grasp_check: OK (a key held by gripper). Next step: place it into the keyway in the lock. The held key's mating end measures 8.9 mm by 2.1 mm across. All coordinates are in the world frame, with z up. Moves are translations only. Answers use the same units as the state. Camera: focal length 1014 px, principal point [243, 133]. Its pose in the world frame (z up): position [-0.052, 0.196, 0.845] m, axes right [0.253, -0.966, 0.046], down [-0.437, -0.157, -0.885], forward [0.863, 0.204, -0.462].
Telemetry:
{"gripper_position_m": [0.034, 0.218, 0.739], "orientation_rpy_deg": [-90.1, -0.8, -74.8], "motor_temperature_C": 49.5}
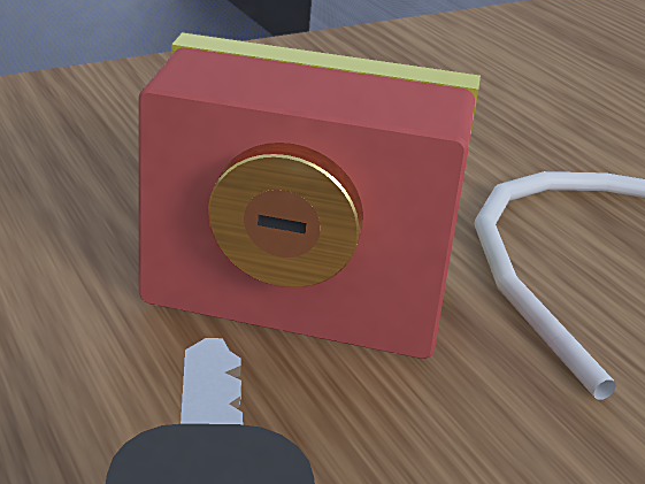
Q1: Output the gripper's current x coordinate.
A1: 0.034
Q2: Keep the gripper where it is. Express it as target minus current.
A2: [0.000, 0.000, 0.000]
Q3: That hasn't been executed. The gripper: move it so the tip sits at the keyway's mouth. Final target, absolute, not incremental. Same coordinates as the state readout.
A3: [0.070, 0.215, 0.740]
